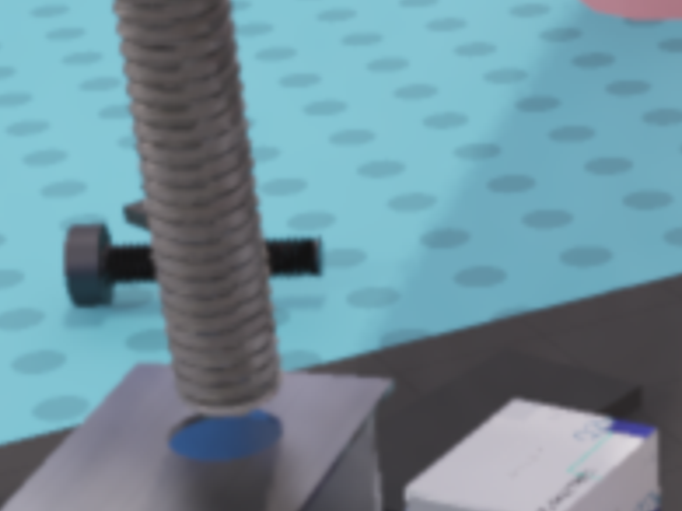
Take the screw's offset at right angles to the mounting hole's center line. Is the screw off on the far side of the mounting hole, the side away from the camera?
Yes
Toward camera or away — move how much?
5 mm toward the camera.
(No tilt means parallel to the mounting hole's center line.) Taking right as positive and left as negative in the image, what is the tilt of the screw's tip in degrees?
2°
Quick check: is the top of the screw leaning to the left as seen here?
Yes.
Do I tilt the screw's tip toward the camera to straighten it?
Yes.
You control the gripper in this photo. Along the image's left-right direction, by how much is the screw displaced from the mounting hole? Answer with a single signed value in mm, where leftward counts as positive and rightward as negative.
-2 mm
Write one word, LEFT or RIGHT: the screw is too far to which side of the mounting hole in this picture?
RIGHT
